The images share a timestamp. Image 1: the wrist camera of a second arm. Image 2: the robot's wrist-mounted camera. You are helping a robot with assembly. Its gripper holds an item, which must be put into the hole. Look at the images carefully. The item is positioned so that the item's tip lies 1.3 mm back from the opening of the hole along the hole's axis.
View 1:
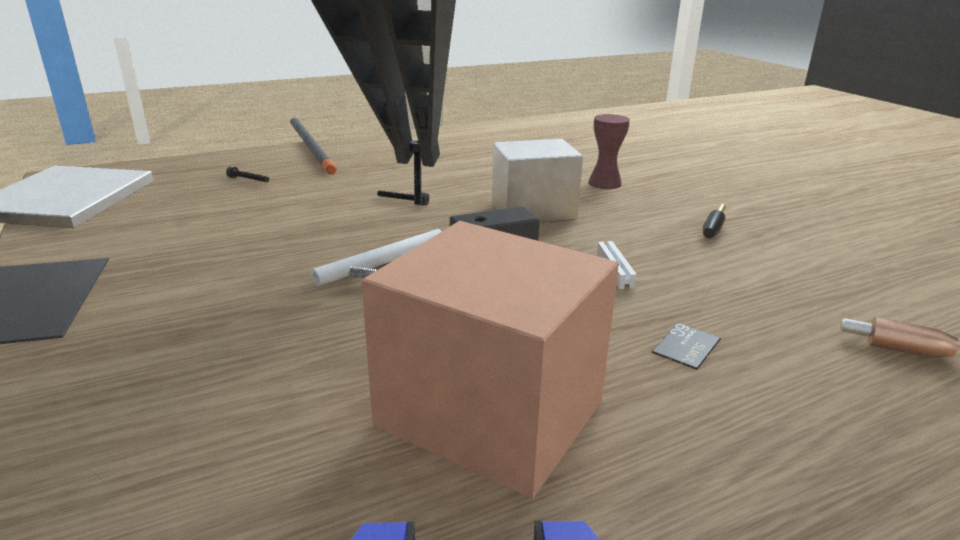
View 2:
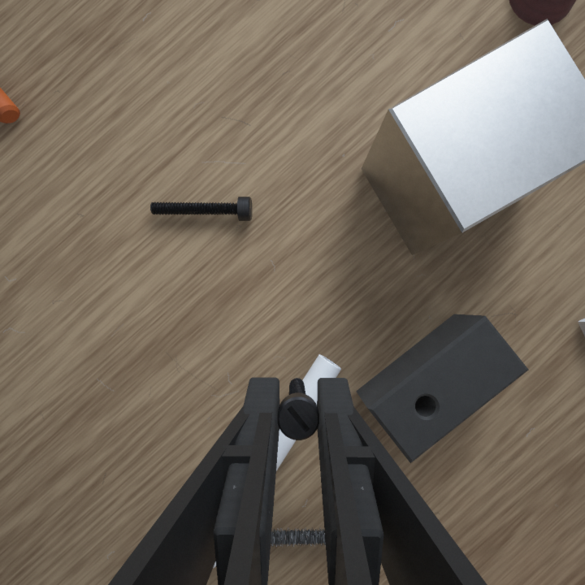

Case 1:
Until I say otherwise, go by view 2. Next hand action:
Shift the item 33.9 mm right and 5.8 mm down in the image. Then slide it straight in.
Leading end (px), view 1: (417, 203)
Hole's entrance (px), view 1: (479, 218)
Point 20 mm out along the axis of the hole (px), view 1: (480, 179)
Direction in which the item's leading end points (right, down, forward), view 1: [-0.03, 0.90, 0.44]
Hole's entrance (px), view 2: (426, 406)
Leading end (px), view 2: (296, 385)
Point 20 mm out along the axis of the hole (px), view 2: (459, 433)
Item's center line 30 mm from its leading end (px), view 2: (298, 417)
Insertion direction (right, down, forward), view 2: [0.02, 0.04, 1.00]
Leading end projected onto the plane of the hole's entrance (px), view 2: (296, 384)
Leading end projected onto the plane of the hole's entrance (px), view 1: (417, 206)
